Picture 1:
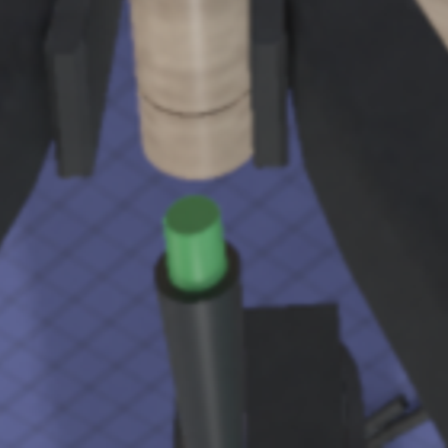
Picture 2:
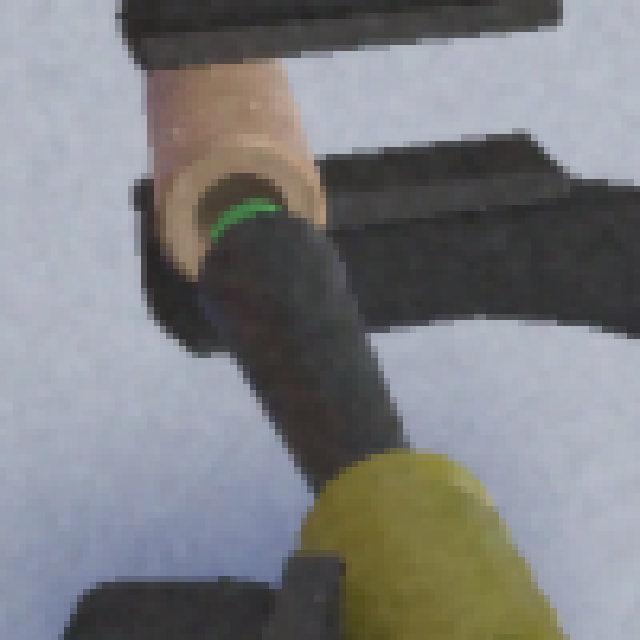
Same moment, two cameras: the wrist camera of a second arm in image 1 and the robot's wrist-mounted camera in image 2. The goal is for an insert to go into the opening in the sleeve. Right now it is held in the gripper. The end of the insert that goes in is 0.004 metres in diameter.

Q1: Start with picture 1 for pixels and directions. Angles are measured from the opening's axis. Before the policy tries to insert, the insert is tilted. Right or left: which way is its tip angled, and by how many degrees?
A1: Left, 2 degrees

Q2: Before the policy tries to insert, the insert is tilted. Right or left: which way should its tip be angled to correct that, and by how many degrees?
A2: Right, 2 degrees

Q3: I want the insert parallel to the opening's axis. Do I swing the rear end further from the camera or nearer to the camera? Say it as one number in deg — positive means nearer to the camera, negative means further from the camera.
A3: -6

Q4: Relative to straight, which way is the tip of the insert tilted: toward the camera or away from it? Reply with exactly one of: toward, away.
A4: away
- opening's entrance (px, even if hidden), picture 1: (202, 137)
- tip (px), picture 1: (191, 214)
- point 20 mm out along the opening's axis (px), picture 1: (215, 345)
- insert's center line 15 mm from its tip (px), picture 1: (209, 382)
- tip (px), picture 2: (252, 241)
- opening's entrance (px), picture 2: (242, 217)
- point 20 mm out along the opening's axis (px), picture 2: (272, 366)
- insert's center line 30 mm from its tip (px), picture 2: (390, 528)
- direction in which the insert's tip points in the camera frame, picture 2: [-0.34, -0.28, 0.90]
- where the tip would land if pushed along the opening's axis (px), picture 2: (242, 196)
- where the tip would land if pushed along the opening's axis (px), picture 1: (186, 138)

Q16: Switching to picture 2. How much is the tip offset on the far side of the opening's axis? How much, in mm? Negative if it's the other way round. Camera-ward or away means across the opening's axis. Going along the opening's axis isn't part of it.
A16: -1.0

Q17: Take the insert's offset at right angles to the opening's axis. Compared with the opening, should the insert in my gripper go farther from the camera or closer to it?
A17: It should go farther from the camera.
